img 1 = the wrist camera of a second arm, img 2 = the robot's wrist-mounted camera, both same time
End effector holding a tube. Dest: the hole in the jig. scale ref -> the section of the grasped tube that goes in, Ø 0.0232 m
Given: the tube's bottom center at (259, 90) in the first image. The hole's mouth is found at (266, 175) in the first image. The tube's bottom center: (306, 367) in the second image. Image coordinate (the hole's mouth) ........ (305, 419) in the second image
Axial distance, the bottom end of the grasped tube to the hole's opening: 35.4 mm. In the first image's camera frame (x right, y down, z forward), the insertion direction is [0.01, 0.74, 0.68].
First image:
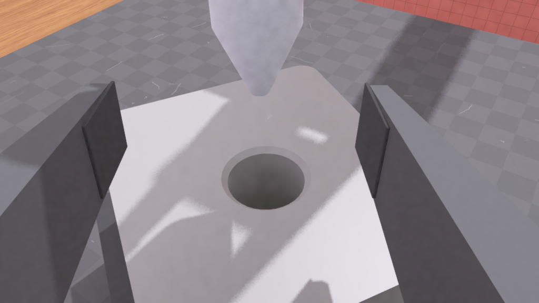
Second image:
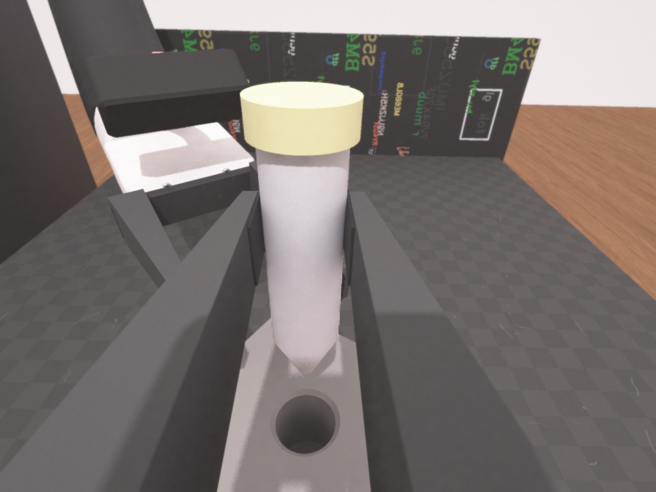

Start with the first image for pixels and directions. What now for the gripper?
It's lined up and straight, so push it straight in.
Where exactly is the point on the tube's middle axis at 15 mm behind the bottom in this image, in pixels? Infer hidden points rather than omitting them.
(257, 43)
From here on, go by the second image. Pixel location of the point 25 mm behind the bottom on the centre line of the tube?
(305, 322)
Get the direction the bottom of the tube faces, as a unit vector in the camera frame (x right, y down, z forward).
[-0.03, 0.82, 0.56]
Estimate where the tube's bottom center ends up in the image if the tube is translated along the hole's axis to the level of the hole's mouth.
(307, 418)
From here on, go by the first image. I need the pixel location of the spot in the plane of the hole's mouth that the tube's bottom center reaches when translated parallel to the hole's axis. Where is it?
(263, 176)
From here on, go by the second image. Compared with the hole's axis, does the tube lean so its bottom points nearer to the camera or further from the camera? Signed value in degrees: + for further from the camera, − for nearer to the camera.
0
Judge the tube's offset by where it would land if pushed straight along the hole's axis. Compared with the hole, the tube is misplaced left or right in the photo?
Right
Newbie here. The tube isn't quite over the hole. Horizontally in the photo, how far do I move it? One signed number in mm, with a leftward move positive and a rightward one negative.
+1 mm
